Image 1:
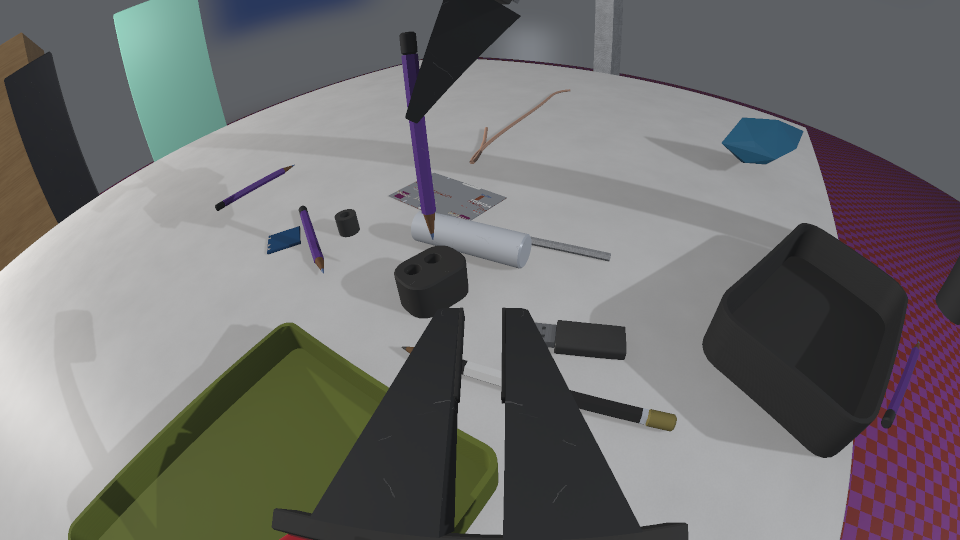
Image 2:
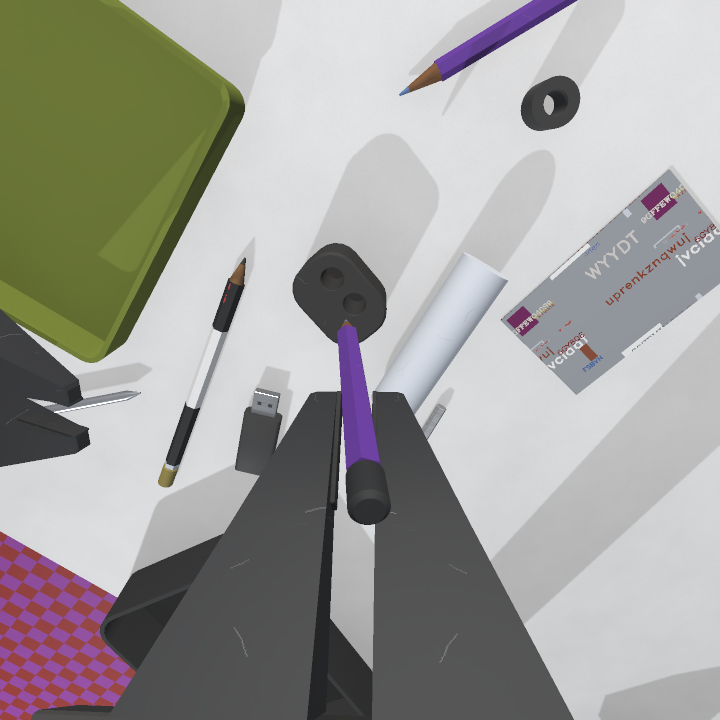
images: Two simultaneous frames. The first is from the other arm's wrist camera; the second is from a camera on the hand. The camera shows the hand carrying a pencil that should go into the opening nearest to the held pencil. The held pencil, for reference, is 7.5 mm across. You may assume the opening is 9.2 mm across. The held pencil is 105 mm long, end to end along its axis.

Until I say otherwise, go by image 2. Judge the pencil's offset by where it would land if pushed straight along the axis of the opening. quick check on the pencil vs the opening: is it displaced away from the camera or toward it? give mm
away from the camera, 3 mm
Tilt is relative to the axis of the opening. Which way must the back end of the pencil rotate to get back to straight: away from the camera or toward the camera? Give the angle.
Away from the camera, 2°
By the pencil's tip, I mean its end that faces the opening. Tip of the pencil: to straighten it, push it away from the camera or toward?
Toward
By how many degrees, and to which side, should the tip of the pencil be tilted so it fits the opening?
6° to the right
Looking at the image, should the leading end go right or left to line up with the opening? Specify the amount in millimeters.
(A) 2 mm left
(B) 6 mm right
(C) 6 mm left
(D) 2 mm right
D
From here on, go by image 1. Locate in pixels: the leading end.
[432, 239]
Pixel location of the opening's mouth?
[432, 258]
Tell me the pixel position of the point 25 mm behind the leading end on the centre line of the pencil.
[426, 195]
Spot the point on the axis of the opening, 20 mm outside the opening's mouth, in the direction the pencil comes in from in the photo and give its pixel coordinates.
[427, 227]
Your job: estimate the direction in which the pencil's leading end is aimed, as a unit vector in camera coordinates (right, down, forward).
[0.06, 0.84, 0.55]
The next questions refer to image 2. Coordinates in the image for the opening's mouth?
[354, 304]
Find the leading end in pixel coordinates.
[345, 320]
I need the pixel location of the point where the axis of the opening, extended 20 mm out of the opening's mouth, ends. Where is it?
[351, 320]
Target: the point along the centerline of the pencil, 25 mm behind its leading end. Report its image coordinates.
[348, 343]
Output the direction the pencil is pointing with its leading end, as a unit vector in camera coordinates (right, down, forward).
[-0.07, -0.37, 0.93]
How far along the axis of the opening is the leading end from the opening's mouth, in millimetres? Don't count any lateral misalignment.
14 mm
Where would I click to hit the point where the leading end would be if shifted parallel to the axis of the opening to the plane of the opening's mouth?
[348, 309]
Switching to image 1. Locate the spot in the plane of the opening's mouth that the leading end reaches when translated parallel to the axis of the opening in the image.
[436, 260]
